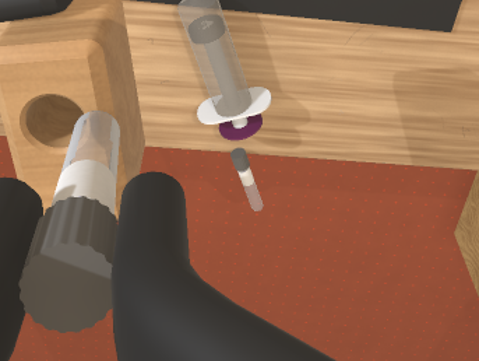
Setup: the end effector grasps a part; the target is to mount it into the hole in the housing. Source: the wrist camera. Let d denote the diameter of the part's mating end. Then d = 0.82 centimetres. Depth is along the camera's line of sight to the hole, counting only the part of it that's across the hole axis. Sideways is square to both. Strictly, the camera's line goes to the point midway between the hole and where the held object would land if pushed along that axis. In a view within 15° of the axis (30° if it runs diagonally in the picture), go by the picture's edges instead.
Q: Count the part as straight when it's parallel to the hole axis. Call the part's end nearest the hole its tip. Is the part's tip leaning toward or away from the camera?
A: It's leaning away from the camera.

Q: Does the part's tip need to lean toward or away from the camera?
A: It needs to lean toward the camera.

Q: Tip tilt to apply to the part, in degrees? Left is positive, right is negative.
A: -2°

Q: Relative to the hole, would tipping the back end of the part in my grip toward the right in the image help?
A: No

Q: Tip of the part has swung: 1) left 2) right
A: 1

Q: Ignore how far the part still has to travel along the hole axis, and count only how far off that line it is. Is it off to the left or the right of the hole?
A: right

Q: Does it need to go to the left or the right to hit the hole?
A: left

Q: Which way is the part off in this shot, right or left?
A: It's off to the right.
